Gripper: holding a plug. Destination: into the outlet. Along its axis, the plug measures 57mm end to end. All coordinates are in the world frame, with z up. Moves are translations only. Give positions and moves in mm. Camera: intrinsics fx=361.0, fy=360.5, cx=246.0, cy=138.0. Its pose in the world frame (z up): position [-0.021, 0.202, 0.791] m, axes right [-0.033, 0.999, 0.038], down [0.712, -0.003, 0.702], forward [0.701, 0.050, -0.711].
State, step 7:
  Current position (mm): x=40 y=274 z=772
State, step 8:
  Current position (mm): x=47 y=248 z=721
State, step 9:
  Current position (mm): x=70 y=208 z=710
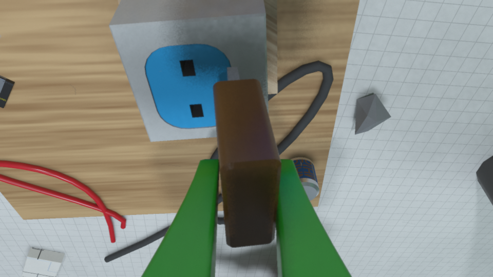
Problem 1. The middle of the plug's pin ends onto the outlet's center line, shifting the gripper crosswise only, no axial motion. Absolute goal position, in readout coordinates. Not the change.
x=70 y=191 z=710

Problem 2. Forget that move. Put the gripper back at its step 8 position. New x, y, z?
x=47 y=248 z=721
